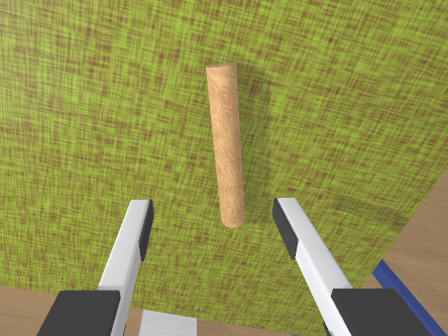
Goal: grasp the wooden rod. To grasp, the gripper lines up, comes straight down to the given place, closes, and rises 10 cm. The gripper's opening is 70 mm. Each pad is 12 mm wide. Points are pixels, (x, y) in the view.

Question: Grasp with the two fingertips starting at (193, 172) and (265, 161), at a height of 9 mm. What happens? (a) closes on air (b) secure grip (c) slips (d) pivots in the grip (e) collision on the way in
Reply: b
